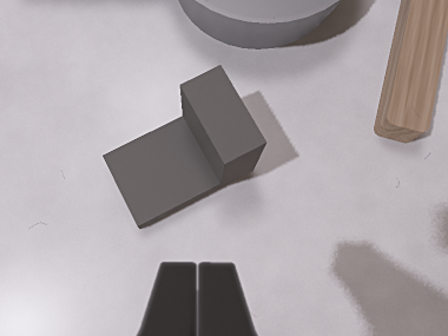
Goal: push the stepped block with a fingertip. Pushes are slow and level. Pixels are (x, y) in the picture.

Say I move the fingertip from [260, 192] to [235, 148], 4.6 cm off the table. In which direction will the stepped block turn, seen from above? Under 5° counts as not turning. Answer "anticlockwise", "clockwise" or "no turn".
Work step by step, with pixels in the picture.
In the picture, it goes mostly up.
The center of mass is at [198, 146]. Projected to the push's height, it's at [198, 134].
The push's line passes right of the center of mass.
Pushing up, right of the center of mass, turns it counterclockwise.
Answer: anticlockwise
